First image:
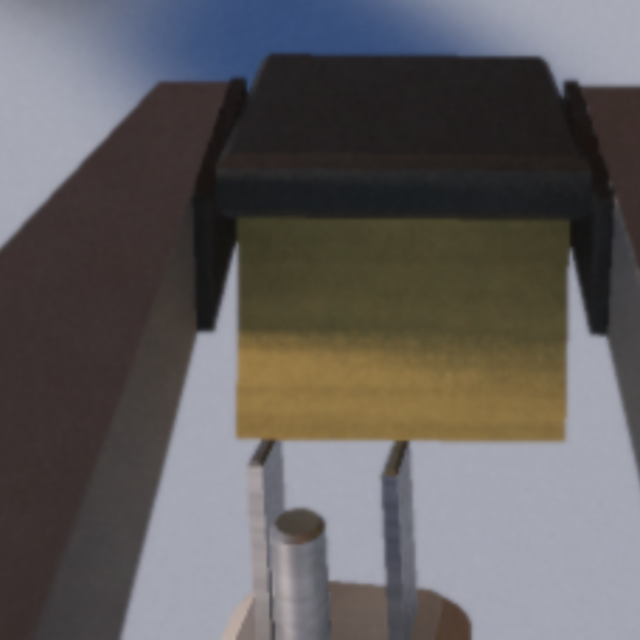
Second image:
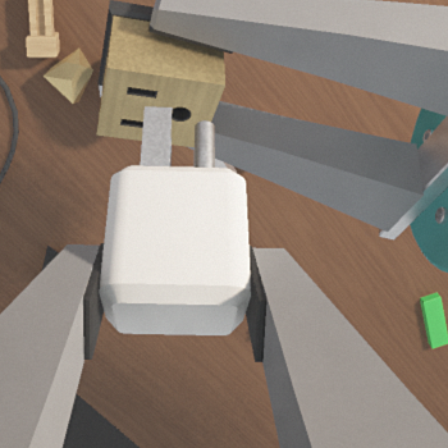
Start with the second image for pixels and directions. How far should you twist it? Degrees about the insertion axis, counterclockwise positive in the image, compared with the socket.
-11
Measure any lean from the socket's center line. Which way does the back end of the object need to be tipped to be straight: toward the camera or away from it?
The back end needs to be tipped toward the camera.
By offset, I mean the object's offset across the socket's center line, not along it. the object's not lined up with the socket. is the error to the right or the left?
to the right
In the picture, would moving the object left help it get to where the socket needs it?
Yes
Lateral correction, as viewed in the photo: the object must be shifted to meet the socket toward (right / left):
Left
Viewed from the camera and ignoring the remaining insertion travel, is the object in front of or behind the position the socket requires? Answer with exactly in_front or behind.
in_front
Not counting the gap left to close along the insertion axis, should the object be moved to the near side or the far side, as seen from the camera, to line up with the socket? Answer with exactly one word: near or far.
far
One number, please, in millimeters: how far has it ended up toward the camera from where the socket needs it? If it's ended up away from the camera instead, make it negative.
+6.8 mm
